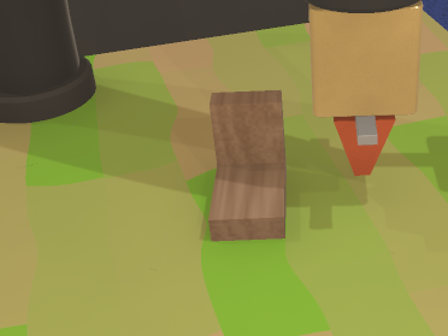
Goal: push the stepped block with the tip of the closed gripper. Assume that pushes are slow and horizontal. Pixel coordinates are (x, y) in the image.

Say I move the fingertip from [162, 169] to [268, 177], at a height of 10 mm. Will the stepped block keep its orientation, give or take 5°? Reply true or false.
false
